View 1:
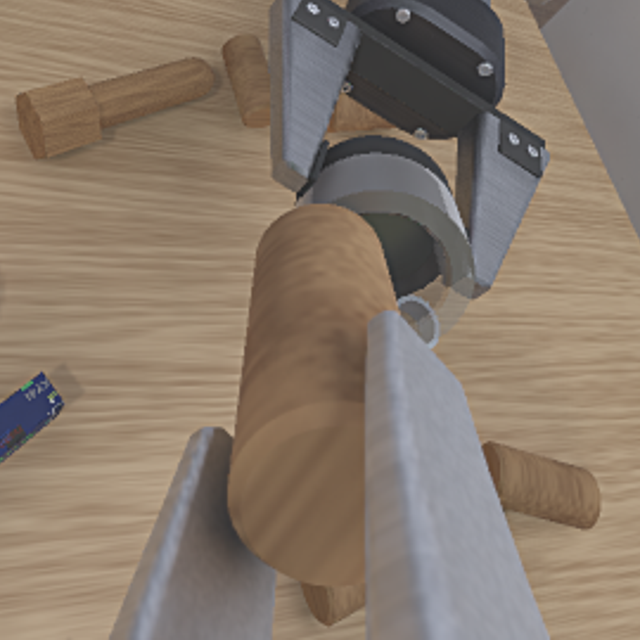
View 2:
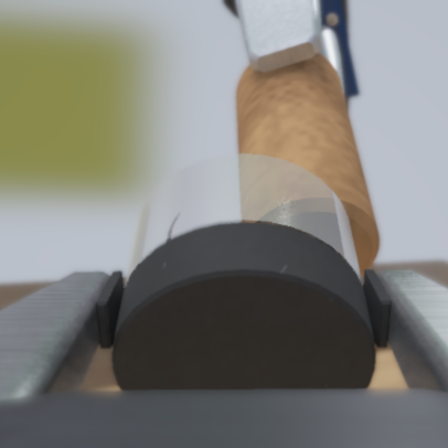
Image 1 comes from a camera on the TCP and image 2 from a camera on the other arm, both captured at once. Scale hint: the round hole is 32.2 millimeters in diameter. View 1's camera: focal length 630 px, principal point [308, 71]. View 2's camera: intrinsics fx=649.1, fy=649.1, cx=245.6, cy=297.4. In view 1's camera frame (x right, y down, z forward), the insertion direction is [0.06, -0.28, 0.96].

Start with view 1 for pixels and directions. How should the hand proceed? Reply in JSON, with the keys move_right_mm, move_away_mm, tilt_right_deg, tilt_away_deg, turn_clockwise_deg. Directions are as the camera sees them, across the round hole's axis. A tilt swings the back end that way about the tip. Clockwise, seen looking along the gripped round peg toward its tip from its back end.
{"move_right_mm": 14.2, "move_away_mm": 5.4, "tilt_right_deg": -5, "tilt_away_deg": 4, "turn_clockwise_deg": 0}
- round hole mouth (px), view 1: [379, 276]
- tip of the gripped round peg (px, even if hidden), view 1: [319, 259]
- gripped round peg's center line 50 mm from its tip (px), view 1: [331, 419]
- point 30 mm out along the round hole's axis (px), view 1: [386, 368]
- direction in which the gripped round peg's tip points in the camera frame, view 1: [-0.02, -0.21, 0.98]
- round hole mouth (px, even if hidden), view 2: [243, 249]
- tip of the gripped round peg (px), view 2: [312, 257]
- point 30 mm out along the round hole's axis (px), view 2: [243, 172]
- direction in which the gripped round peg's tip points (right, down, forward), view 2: [0.04, 0.75, -0.66]
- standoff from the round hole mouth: 0.0015 m
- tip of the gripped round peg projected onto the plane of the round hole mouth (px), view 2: [312, 261]
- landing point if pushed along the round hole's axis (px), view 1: [319, 255]
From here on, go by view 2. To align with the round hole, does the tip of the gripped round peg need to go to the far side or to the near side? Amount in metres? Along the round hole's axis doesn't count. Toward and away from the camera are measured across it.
near side, 0.0047 m
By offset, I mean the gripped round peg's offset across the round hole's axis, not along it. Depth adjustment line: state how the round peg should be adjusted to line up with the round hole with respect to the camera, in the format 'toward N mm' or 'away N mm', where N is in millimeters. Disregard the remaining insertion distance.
toward 4.7 mm
